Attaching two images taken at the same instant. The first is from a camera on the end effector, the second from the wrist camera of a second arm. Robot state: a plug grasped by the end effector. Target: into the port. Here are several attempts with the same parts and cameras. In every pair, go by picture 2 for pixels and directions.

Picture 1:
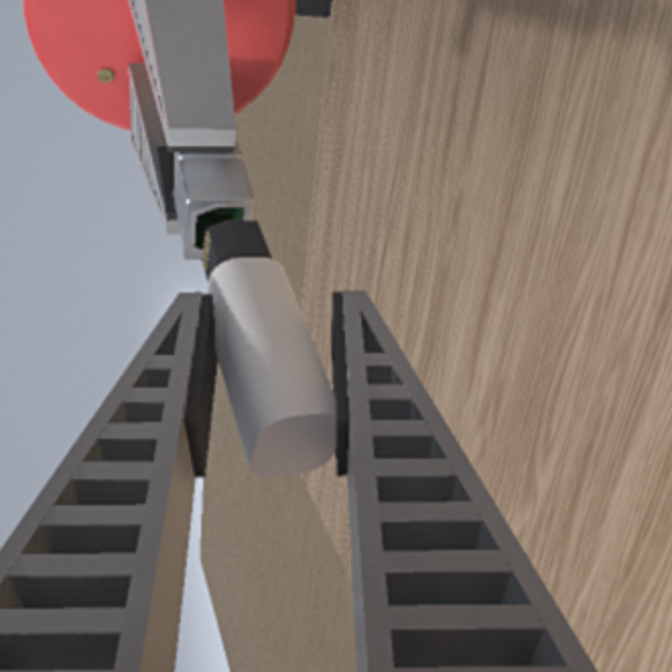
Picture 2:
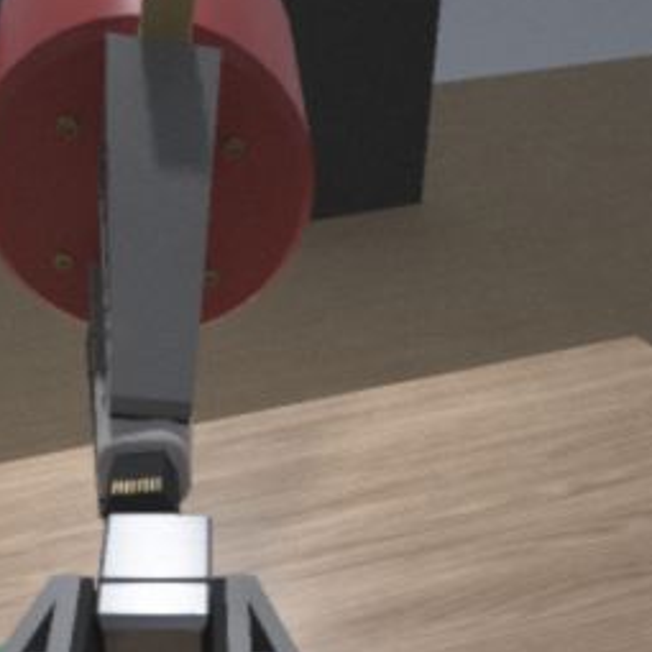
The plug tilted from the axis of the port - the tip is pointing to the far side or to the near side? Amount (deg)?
near side, 4°
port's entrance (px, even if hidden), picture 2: (160, 550)
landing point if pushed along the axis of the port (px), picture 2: (136, 552)

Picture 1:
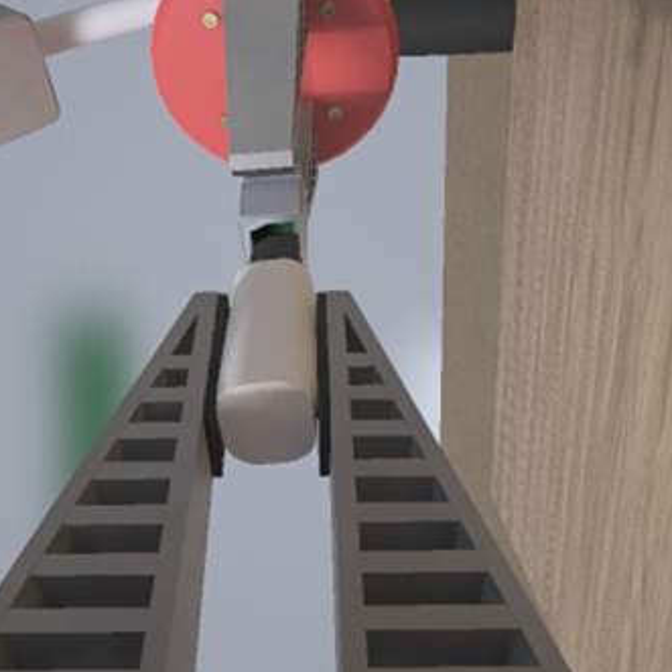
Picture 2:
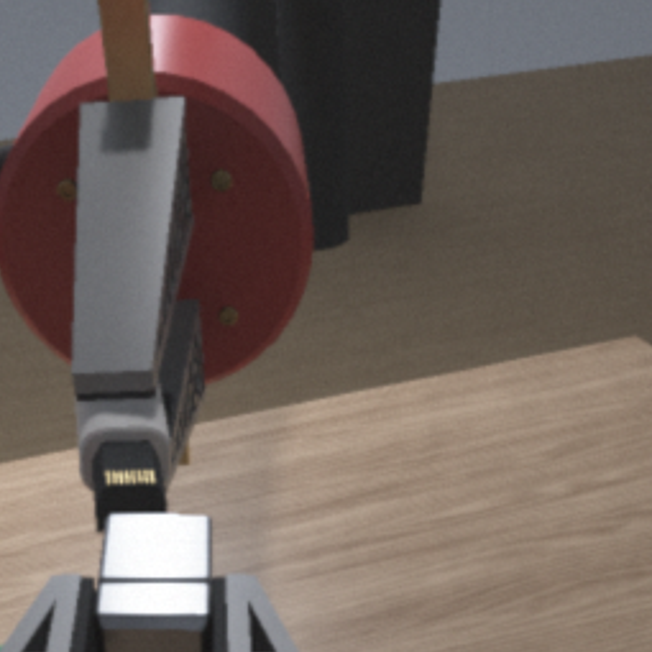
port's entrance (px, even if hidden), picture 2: (160, 550)
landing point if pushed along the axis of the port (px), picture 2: (126, 559)
